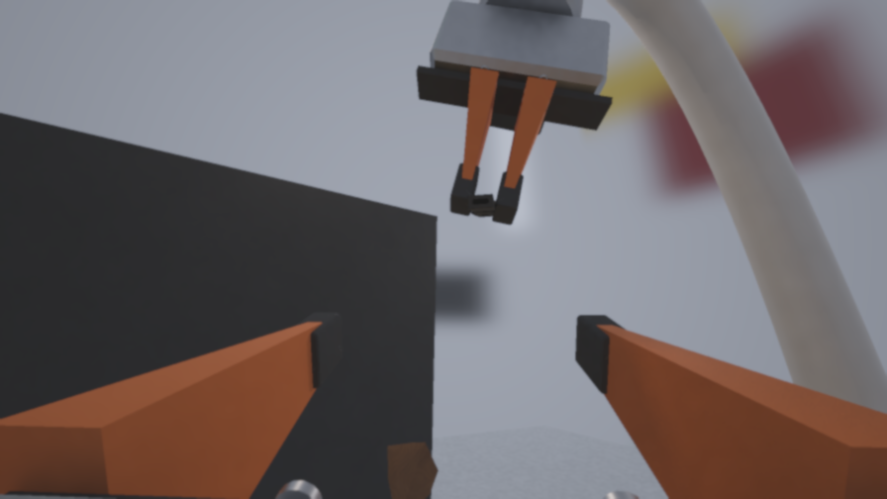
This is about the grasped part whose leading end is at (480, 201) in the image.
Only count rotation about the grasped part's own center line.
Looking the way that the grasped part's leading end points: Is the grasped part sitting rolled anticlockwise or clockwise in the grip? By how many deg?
Clockwise, 15°

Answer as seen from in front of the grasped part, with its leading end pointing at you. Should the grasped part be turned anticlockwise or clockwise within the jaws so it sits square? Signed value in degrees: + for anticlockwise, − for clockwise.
-15

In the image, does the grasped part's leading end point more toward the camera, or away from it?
Toward
